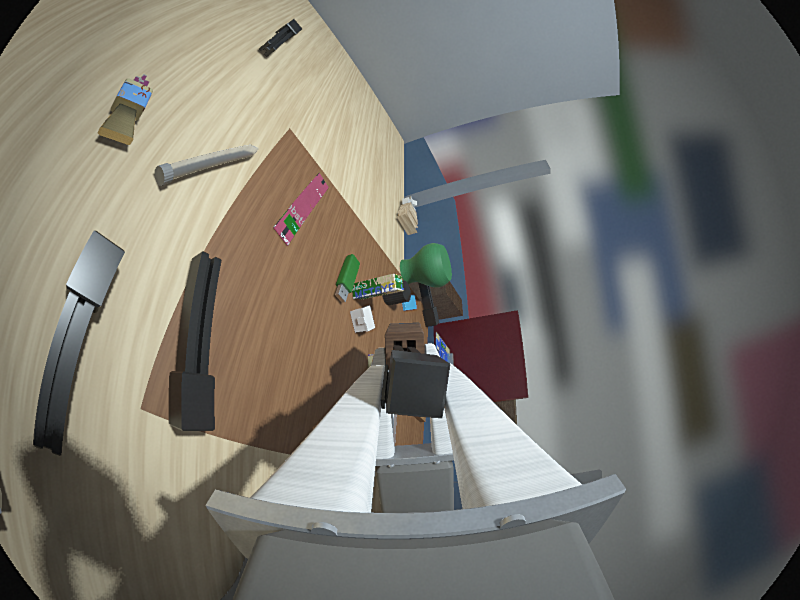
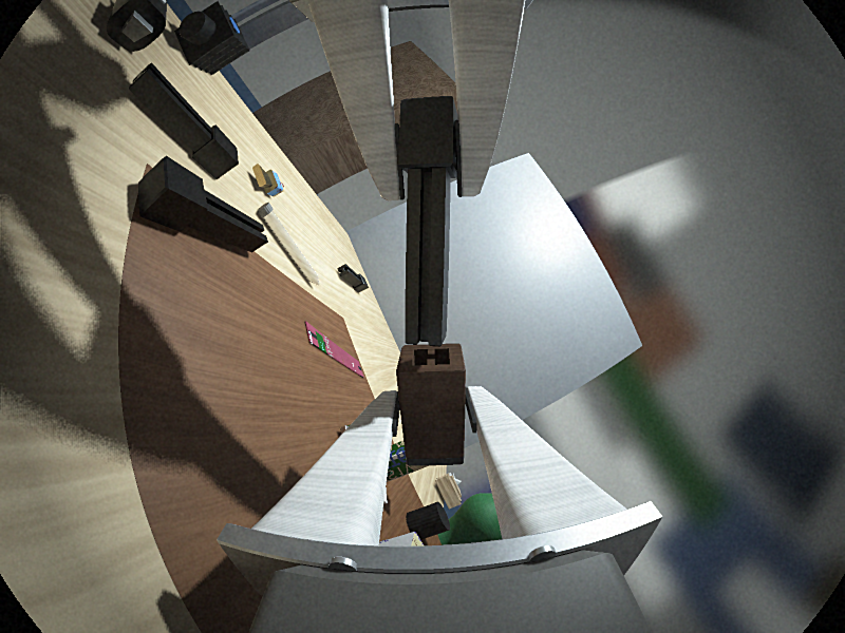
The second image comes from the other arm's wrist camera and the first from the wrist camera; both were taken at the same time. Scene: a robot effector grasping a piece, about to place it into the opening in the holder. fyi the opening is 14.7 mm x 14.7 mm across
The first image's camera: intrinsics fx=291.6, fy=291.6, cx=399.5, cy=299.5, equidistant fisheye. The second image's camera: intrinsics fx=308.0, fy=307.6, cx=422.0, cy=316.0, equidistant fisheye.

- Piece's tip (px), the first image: (402, 356)
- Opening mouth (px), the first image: (404, 351)
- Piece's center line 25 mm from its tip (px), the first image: (405, 362)
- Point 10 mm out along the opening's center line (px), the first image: (404, 354)
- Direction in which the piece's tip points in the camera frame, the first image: [-0.05, 0.08, 1.00]
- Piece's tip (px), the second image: (426, 341)
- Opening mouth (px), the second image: (431, 356)
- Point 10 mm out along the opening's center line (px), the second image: (429, 333)
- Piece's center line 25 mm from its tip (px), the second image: (428, 275)
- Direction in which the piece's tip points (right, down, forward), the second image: [-0.02, 0.98, 0.21]
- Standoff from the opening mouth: 8 mm
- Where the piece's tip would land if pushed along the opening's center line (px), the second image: (427, 358)
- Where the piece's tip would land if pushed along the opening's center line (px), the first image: (402, 354)

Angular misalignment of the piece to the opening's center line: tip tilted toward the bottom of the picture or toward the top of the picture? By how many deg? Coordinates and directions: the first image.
Down, 7 degrees

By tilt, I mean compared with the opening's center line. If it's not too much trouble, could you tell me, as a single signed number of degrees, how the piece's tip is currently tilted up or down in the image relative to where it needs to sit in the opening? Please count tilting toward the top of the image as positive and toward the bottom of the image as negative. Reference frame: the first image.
-7°

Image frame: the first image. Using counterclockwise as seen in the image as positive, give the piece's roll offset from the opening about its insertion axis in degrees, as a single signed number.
-9

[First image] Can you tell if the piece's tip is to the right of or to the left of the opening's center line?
Left

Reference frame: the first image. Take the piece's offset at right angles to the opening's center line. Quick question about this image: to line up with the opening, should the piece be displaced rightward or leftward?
It should be displaced rightward.

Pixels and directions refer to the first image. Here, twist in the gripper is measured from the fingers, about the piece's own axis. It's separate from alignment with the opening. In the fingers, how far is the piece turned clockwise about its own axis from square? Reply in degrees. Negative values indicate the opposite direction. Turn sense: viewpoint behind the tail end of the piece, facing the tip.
9

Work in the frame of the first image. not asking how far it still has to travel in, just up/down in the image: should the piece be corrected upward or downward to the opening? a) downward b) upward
b

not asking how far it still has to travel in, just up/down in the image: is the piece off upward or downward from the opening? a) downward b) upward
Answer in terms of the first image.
a

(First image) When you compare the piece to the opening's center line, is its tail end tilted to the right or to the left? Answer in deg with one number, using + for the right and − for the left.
4

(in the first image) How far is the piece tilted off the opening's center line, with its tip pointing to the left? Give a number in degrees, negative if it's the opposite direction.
4
